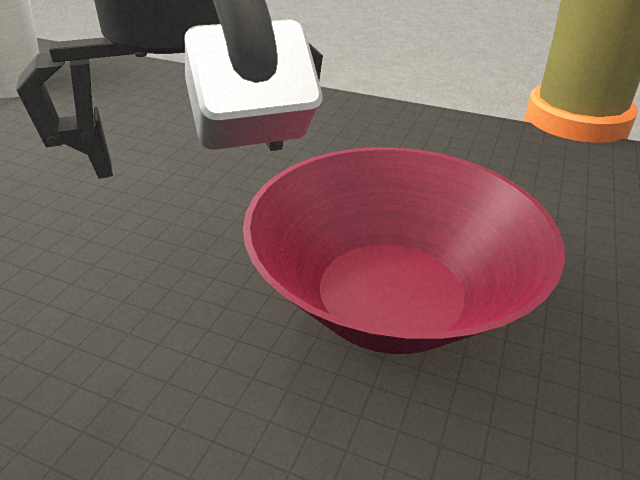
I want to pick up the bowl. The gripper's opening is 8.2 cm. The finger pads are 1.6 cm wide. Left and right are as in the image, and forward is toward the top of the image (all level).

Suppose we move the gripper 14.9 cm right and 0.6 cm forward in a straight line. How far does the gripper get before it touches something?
All the way
